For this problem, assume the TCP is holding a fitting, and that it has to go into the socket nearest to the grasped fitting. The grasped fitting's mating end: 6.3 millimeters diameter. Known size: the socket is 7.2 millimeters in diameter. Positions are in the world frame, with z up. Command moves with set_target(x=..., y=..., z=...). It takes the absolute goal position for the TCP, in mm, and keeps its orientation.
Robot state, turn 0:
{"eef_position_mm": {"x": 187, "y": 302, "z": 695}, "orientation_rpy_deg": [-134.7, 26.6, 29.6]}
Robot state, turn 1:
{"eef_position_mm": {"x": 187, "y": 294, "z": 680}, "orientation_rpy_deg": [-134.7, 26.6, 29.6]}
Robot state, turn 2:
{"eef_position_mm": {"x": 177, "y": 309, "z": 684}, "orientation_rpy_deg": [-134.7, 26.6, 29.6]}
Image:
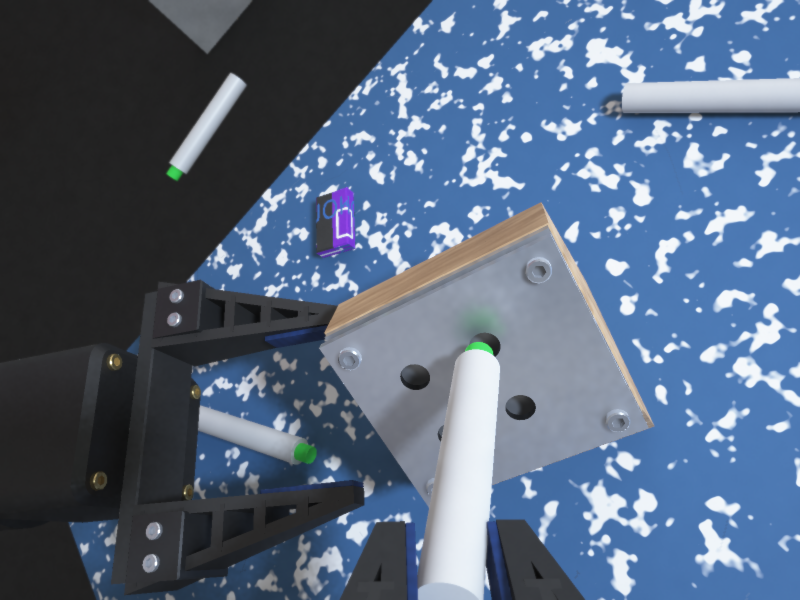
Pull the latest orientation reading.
[-134.7, 26.6, 29.6]
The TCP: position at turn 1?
{"x": 187, "y": 294, "z": 680}
